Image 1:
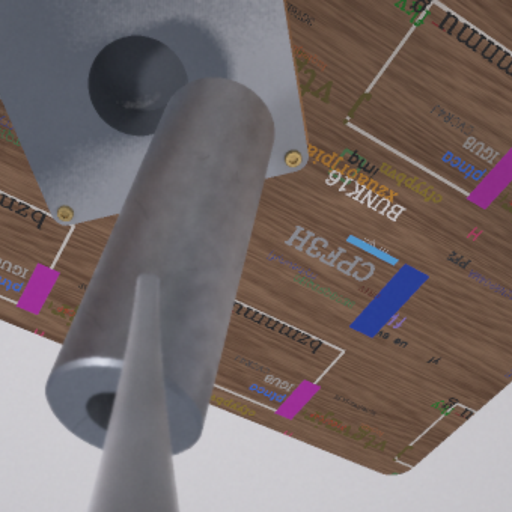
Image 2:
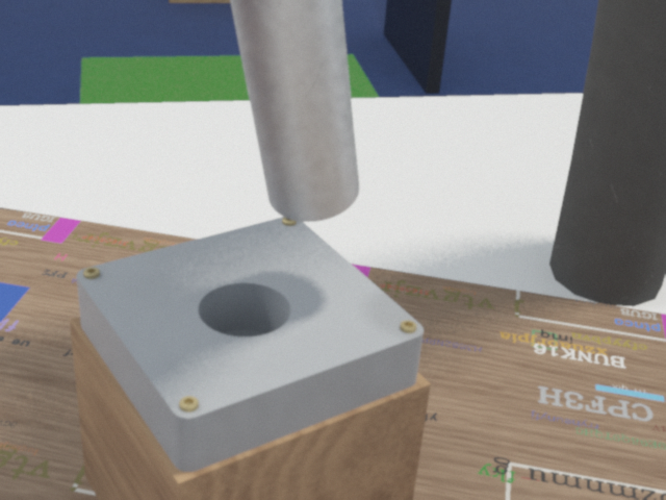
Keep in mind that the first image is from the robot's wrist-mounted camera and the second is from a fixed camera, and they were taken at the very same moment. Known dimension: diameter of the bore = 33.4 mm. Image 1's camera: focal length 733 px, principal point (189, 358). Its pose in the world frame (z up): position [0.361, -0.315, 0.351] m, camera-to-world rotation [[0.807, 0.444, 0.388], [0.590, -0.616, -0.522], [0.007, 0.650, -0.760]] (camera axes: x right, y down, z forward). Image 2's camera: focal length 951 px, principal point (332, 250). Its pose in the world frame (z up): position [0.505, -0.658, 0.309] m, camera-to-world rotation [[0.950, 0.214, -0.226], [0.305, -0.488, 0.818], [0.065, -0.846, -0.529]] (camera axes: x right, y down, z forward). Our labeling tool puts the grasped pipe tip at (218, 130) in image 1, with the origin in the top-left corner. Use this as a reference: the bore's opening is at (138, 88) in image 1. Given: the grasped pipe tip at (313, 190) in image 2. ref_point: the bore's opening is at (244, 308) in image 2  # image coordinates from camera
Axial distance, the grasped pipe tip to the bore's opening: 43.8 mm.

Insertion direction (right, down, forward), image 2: [-0.06, 0.85, 0.53]
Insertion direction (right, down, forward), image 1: [-0.01, -0.65, 0.76]
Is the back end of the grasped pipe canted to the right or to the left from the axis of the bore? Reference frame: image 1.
Left
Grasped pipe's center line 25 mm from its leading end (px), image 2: (305, 133)
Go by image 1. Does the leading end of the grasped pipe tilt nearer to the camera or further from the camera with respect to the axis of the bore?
Nearer
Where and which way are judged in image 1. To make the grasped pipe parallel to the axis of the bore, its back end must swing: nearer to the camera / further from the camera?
Nearer
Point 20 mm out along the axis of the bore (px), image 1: (135, 111)
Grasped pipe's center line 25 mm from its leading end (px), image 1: (200, 183)
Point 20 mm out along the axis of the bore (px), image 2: (245, 262)
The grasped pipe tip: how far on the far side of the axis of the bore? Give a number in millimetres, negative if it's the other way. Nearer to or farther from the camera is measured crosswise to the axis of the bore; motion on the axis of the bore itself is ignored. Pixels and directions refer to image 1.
-4.8
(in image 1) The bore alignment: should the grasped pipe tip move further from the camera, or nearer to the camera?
Further
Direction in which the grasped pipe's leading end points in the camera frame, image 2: [0.09, 0.71, 0.70]
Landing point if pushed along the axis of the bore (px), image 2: (307, 293)
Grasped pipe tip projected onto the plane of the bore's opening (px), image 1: (213, 75)
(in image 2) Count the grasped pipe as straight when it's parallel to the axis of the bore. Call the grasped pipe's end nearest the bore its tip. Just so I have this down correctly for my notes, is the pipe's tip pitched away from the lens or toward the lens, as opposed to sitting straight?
Away
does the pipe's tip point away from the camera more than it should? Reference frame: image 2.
yes
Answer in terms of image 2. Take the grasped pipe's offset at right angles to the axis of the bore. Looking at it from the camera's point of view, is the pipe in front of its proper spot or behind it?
behind
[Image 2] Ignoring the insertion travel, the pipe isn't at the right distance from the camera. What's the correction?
Bring it closer to the camera.
